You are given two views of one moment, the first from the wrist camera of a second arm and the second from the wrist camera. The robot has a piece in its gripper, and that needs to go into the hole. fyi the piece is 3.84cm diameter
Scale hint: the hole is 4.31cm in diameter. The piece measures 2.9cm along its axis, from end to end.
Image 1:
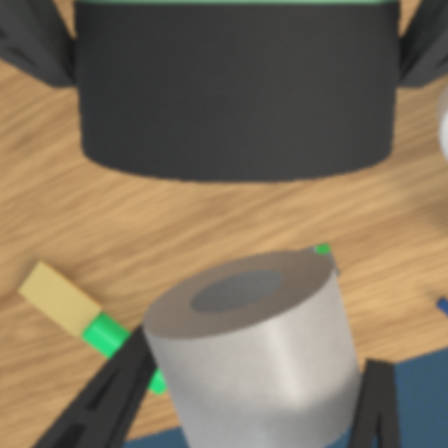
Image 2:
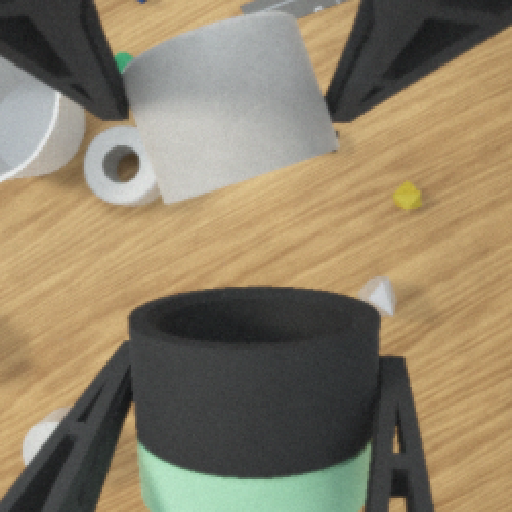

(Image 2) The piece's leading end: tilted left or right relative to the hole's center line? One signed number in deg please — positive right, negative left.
+17
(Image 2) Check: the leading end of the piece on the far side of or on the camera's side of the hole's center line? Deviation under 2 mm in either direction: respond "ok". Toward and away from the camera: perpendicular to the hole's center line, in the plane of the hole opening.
ok
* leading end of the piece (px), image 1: [236, 290]
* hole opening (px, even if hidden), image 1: [237, 138]
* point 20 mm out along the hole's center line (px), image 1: [237, 242]
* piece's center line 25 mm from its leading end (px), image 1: [271, 399]
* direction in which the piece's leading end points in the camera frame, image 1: [-0.29, -0.86, -0.41]
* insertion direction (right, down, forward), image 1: [0.00, -0.87, -0.50]
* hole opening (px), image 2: [253, 311]
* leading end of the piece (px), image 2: [251, 174]
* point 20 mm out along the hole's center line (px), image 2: [252, 220]
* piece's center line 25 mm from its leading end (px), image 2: [213, 62]
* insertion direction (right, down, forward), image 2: [0.03, 0.96, 0.28]
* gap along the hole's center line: 30 mm
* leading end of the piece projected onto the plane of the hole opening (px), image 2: [254, 312]
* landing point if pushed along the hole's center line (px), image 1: [236, 139]
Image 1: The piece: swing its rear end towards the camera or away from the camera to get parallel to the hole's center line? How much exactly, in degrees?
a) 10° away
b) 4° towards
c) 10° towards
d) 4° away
d
